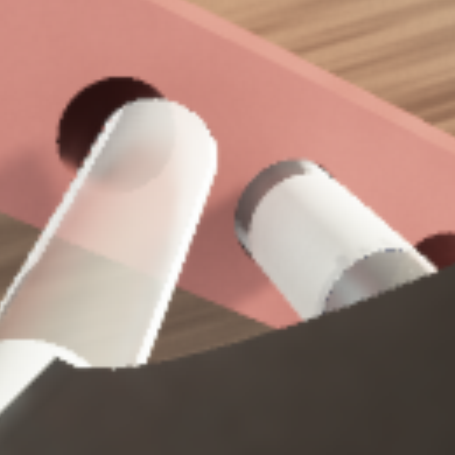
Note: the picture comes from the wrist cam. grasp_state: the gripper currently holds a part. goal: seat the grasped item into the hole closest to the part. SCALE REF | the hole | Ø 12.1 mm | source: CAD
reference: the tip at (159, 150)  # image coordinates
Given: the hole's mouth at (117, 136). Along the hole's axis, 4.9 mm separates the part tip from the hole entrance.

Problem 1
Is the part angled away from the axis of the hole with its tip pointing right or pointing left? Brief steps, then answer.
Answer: Tip at (159, 150)
30 mm back along its center line: (80, 318)
If it were straight, that would be at (254, 268)
The difference has a component of 159.7 px left
At about 13.08 px/mm, that's 159.7 / 13.08 = 12.2 mm
Its tail end leans asin(12.2 / 30) = 24° that way, so its tip points right
Answer: Right

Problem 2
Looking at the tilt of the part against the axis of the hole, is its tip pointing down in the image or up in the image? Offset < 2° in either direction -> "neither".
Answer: Up

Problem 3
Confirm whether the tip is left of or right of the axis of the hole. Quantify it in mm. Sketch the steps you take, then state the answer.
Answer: Tip at (159, 150), hole at (117, 136)
Gap along the axis ≈ 4.9 mm
Pushed straight in, it lands at (147, 136)
Its miss has a component of 30.8 px right
Scale that way ≈ 9.8 px/mm
Offset = 30.8 / 9.8 = 3.1 mm
Answer: Right, 3.1 mm

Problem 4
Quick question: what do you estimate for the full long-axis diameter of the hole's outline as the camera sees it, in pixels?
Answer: 122 px

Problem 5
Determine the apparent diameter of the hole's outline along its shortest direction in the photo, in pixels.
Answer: 114 px

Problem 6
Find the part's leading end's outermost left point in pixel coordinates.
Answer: (107, 141)

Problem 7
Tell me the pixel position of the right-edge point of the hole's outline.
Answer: (176, 135)

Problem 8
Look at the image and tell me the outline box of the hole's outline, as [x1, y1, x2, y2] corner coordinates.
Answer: [56, 76, 175, 194]

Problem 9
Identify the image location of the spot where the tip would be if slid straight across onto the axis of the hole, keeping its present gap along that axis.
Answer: (127, 150)
